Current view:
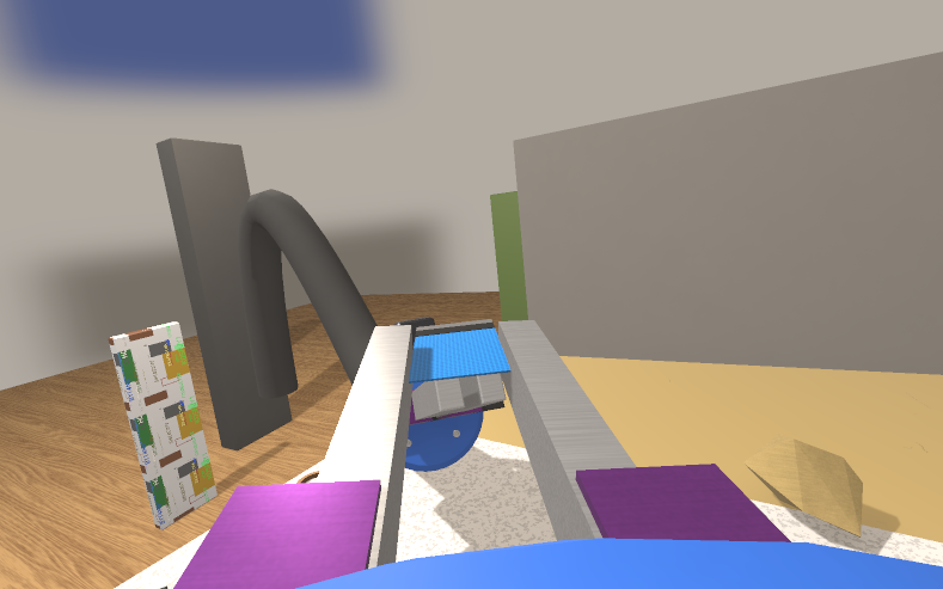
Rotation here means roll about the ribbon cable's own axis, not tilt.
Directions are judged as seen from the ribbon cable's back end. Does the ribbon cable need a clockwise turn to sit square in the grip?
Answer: yes

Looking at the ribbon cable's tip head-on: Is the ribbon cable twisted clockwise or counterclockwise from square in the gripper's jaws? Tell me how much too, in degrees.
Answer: 5 deg clockwise

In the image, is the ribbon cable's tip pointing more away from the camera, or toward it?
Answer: away
